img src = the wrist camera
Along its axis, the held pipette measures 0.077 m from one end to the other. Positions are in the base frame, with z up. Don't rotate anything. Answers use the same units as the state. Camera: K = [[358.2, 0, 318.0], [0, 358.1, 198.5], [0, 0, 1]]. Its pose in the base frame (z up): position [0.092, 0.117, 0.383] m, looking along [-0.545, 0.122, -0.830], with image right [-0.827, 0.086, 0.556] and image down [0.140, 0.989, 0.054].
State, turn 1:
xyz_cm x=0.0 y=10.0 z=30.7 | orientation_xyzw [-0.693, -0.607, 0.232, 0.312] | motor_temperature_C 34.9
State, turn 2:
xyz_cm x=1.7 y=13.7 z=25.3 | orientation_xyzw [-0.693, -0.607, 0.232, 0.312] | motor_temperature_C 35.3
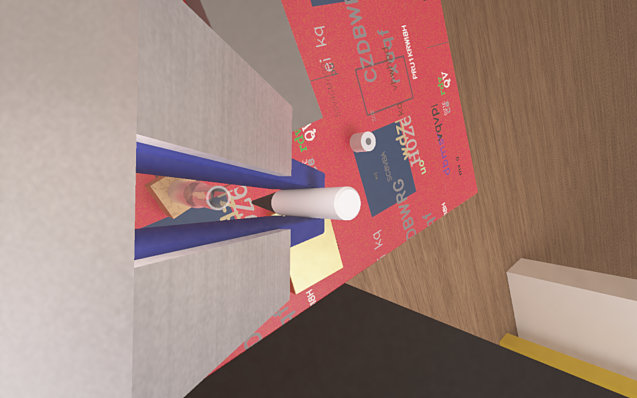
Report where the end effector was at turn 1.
x=0.0 y=10.0 z=30.7
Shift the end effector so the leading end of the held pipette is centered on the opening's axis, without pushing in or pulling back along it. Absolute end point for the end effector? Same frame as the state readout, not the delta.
x=2.1 y=13.7 z=25.3
